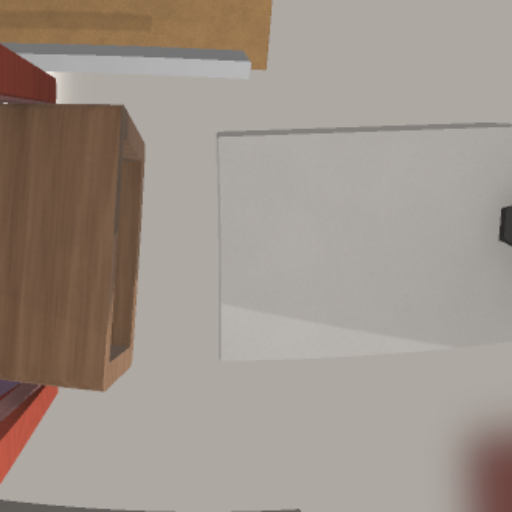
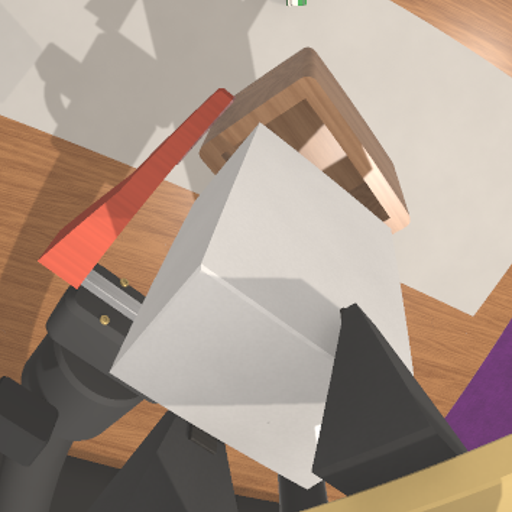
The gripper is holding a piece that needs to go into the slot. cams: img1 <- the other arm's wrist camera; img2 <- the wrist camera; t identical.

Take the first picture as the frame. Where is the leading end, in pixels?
(218, 238)

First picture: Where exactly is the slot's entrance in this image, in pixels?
(127, 251)

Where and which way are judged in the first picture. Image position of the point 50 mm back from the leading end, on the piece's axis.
(405, 230)

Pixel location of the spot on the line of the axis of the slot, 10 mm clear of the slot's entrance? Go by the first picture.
(165, 252)

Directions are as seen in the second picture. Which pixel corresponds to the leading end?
(292, 213)

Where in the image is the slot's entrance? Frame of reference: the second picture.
(308, 186)

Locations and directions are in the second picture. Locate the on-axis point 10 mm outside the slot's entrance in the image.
(307, 199)

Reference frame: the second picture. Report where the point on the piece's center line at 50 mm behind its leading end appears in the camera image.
(278, 303)

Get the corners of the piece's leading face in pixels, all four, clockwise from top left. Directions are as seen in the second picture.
(260, 124), (388, 227), (320, 291), (197, 200)

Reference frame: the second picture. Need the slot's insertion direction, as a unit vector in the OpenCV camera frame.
[0.06, -0.61, 0.79]

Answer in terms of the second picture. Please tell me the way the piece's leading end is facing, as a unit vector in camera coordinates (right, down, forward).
[0.10, -0.57, 0.81]

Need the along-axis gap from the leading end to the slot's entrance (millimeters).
24 mm

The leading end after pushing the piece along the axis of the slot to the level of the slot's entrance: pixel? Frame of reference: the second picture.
(294, 181)

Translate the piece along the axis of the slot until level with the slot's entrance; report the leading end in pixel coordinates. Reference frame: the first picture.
(127, 234)

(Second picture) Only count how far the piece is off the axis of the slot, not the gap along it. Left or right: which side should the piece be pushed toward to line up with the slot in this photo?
right

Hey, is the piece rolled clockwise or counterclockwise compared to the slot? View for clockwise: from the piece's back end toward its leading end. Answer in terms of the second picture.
Counterclockwise

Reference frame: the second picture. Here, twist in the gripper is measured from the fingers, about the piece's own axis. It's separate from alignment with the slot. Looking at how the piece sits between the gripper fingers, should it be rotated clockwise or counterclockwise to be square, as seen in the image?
Clockwise

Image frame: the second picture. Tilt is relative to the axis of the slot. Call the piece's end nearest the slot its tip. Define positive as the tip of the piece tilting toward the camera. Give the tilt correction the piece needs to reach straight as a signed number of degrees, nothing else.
2

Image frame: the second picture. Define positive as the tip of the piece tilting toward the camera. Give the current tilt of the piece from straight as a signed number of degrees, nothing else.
-2

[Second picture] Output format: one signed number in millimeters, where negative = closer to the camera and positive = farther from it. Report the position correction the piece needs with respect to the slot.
2

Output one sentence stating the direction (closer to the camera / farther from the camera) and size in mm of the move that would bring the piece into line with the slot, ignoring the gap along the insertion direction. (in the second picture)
Move it 2 mm farther from the camera.

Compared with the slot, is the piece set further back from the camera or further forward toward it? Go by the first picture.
Further forward

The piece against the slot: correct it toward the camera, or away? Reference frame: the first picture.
away

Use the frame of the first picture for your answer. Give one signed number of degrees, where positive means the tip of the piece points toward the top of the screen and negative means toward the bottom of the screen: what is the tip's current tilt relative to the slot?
-3

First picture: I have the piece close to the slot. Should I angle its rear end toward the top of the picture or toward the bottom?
Bottom
